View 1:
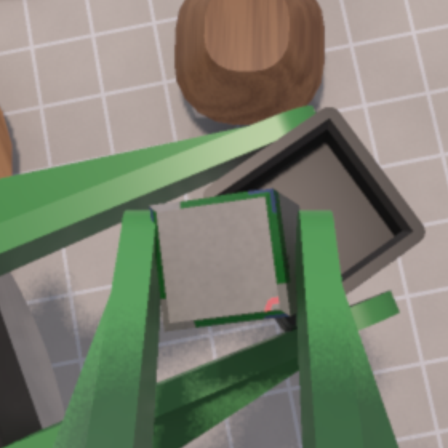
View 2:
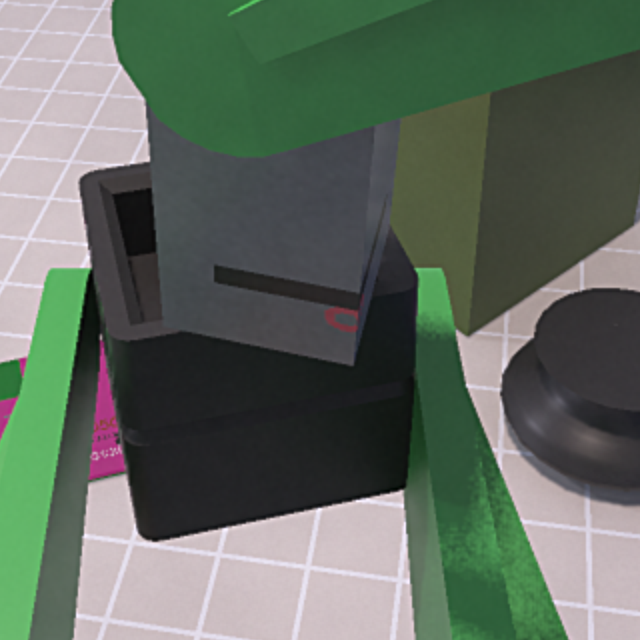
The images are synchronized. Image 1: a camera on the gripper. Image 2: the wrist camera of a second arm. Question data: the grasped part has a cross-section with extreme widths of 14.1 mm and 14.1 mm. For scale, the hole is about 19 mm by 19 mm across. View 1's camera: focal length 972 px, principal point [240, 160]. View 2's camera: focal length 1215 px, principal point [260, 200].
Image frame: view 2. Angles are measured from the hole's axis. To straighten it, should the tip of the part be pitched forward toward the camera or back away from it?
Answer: The tip should be pitched forward toward the camera.
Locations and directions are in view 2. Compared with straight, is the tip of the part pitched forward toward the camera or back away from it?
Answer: The tip is pitched back away from the camera.
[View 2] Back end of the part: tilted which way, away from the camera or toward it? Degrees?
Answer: Toward the camera, 10°
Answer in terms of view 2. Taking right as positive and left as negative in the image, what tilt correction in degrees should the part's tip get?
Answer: 2°
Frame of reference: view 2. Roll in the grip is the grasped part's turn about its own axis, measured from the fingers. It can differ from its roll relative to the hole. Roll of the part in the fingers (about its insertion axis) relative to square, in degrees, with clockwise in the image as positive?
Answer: -8°
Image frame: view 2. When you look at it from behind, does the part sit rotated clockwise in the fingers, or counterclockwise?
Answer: counterclockwise
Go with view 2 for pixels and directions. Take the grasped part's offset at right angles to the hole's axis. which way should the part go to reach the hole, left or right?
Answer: left
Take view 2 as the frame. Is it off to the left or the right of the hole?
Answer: right
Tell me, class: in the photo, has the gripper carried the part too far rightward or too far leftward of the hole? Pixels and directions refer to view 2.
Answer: It has carried it too far rightward.
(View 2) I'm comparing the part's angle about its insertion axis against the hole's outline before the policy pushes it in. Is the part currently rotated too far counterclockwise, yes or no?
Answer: No.
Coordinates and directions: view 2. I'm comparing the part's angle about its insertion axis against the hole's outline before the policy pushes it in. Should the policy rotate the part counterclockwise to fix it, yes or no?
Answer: Yes.
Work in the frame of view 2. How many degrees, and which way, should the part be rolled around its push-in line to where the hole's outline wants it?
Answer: 28° counterclockwise.
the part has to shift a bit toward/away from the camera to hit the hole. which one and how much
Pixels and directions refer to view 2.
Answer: away, 10.4 mm
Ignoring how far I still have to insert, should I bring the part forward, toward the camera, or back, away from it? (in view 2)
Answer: I should bring it back.
